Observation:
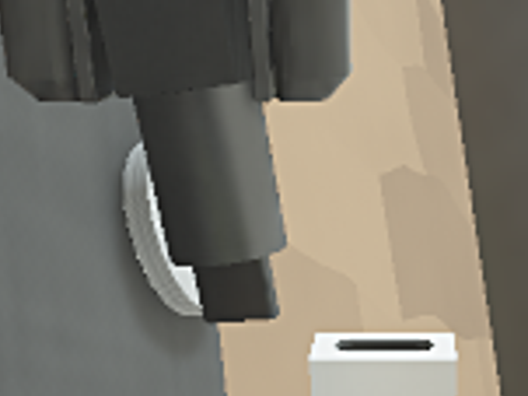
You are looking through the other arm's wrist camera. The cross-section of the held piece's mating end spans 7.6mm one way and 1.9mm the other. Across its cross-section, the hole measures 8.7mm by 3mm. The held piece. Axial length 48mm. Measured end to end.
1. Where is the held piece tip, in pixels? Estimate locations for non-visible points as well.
[242, 318]
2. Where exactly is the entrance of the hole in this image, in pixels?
[383, 345]
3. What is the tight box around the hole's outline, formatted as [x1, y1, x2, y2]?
[337, 340, 429, 350]
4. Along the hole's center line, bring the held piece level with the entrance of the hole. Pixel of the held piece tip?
[243, 339]
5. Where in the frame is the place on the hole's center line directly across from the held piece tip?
[383, 324]
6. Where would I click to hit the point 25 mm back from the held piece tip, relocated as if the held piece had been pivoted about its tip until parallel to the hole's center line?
[220, 30]
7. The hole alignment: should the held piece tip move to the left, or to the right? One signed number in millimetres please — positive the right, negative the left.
13.2
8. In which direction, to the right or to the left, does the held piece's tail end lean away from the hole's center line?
left
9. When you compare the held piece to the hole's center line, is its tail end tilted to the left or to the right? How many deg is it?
left, 7°
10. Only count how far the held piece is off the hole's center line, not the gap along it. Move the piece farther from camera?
No
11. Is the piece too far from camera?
Yes
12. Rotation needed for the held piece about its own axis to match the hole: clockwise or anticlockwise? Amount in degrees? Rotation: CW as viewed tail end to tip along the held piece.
anticlockwise, 12°
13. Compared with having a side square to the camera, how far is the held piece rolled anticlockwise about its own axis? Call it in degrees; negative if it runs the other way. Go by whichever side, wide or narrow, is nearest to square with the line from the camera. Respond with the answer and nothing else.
-24
